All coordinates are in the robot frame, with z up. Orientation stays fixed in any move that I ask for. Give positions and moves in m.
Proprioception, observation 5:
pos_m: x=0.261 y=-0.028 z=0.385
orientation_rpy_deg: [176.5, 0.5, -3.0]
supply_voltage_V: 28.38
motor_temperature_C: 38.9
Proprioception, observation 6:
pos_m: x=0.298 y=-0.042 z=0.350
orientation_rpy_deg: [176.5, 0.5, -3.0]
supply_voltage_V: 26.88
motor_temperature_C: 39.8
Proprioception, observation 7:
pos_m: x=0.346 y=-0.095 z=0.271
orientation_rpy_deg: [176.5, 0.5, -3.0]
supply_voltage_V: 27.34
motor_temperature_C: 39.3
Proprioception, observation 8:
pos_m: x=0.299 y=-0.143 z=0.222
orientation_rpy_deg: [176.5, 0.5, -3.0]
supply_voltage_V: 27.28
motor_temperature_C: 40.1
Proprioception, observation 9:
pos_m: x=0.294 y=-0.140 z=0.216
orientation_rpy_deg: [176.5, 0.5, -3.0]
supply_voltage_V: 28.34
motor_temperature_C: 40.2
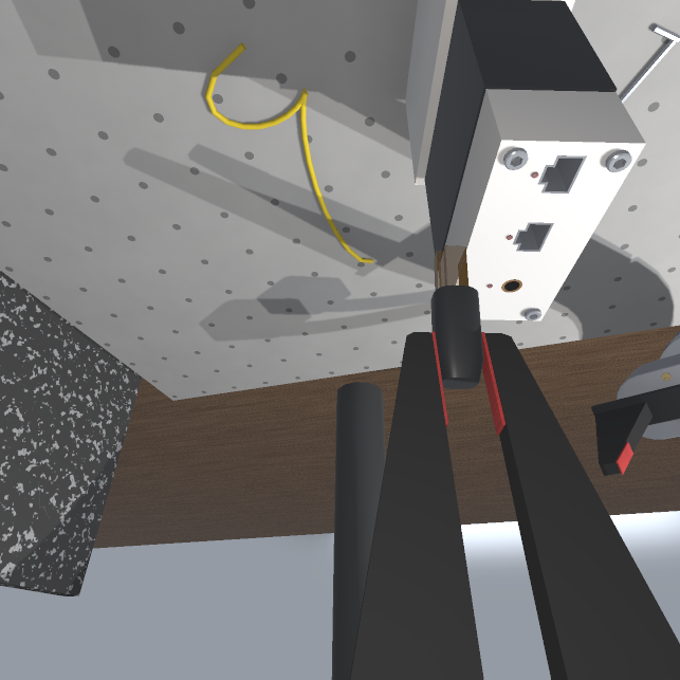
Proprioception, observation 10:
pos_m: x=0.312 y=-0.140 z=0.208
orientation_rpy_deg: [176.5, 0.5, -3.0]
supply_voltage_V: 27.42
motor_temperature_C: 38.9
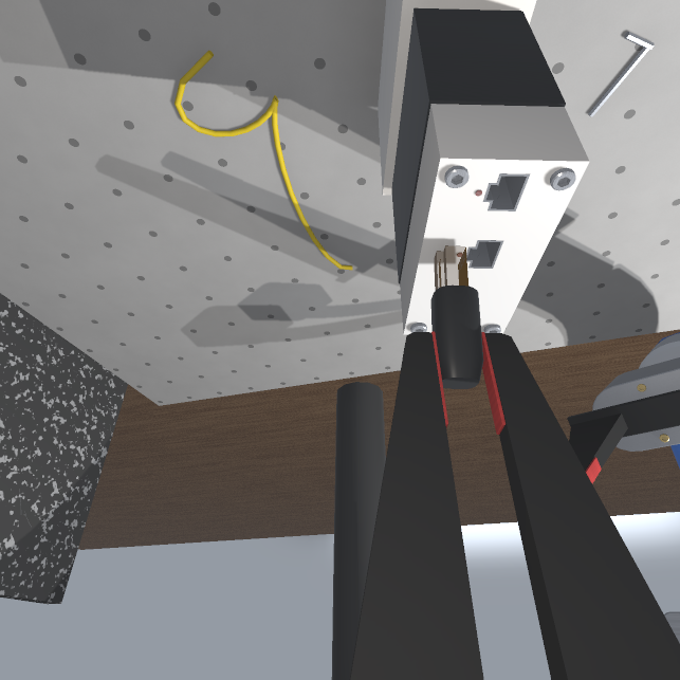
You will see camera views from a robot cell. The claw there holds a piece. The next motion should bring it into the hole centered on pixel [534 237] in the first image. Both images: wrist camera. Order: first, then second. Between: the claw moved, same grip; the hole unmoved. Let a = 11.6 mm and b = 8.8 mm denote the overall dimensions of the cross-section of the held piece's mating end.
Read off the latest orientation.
[176.5, 0.5, -3.0]
